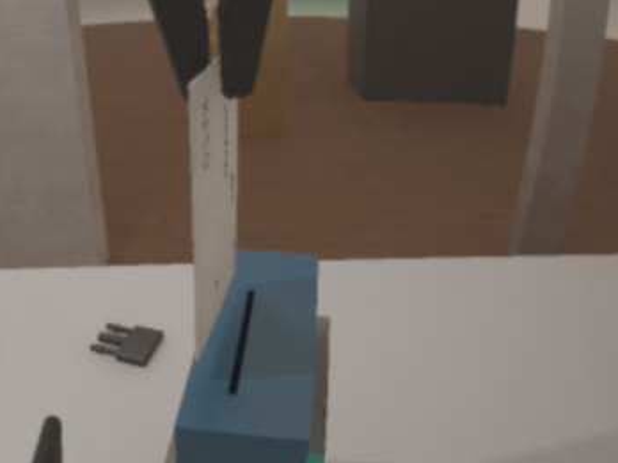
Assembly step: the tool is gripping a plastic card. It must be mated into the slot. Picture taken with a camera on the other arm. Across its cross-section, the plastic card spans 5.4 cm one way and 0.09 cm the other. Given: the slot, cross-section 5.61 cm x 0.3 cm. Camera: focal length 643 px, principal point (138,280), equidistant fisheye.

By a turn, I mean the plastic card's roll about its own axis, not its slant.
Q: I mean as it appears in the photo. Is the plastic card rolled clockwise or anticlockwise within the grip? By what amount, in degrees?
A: Clockwise, 29.3°

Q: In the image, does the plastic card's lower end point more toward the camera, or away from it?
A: Away
